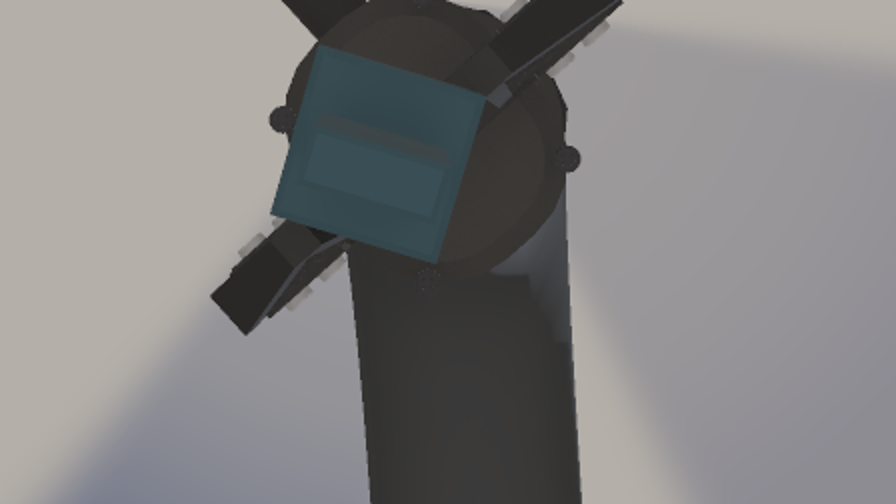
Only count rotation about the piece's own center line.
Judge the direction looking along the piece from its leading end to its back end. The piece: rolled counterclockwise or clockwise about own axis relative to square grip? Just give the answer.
Counterclockwise

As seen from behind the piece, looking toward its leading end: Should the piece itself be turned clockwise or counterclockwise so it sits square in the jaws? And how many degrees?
Counterclockwise, 32°
